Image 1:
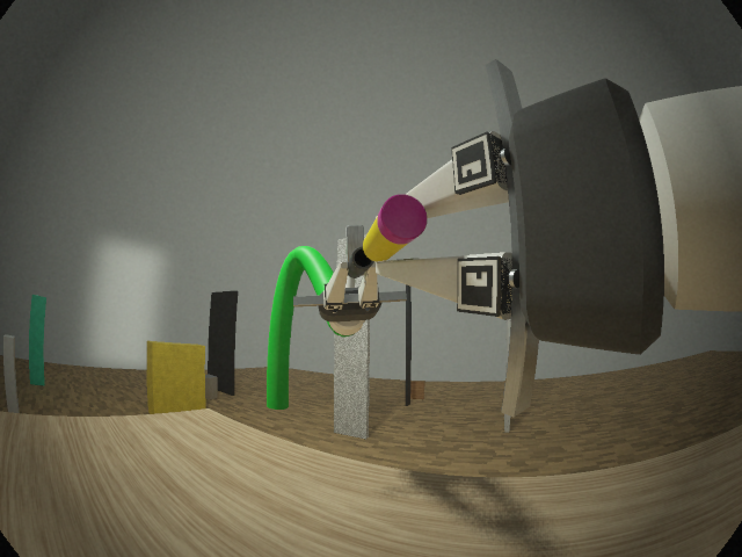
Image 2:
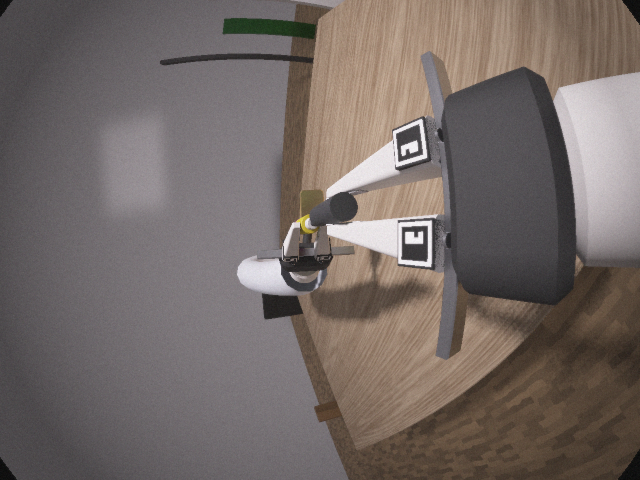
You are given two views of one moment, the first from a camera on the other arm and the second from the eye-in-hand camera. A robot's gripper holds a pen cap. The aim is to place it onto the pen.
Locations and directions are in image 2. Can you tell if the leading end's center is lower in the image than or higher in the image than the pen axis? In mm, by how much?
4 mm higher
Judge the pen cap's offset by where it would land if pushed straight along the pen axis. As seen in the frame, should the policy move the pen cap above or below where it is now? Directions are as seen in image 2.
Below
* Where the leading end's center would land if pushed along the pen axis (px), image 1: [366, 253]
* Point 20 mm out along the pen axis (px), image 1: [367, 259]
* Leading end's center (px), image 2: [319, 216]
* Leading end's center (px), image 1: [363, 257]
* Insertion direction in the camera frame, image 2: [-0.22, 0.00, 0.98]
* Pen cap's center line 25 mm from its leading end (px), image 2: [328, 212]
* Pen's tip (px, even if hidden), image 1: [372, 253]
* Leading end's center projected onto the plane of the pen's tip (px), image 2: [315, 217]
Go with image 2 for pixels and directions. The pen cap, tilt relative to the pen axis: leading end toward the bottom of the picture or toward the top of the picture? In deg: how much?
0°
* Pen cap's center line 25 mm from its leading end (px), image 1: [358, 263]
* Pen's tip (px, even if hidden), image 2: [315, 222]
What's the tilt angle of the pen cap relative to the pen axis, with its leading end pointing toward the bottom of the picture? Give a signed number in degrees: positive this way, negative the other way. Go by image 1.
0
